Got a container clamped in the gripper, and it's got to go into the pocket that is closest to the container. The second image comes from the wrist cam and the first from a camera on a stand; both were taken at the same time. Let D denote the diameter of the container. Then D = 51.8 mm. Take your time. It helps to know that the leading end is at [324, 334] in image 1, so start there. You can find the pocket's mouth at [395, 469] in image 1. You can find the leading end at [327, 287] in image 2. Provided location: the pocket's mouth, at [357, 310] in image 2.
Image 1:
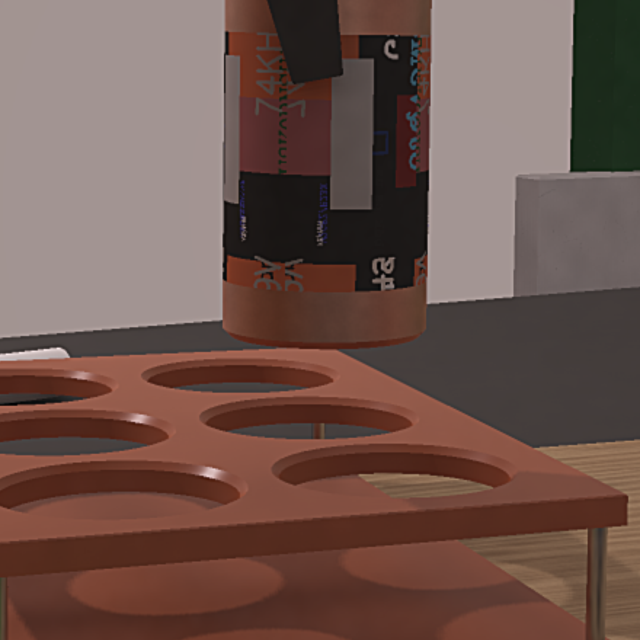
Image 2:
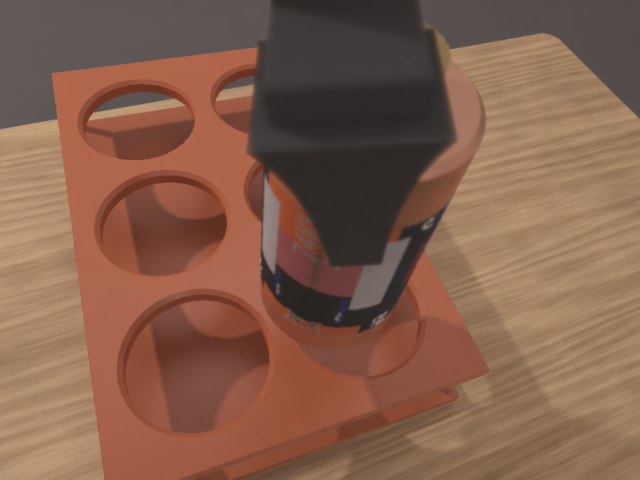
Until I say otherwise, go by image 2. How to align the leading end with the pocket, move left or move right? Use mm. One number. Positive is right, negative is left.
14.9

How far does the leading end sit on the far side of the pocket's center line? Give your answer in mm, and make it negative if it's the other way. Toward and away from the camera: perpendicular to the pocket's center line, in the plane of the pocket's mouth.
-14.3

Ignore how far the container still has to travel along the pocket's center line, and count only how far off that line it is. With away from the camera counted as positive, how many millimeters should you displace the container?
14.3 mm

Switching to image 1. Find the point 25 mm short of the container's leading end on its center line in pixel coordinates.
[325, 236]

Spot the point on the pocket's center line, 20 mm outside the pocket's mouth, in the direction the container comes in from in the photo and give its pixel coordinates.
[396, 393]

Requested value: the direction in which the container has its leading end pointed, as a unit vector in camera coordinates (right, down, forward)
[-0.02, 1.00, 0.09]

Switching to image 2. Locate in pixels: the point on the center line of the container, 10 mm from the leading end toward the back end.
[330, 274]

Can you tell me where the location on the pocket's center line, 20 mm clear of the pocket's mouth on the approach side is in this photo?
[365, 289]

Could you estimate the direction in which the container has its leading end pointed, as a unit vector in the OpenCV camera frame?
[-0.11, 0.55, 0.83]

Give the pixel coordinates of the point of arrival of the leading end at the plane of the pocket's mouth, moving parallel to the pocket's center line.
[317, 326]

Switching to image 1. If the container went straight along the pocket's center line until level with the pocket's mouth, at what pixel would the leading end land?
[322, 476]

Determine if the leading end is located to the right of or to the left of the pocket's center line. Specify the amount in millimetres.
18.7 mm left

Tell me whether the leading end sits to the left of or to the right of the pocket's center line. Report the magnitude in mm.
18.7 mm left
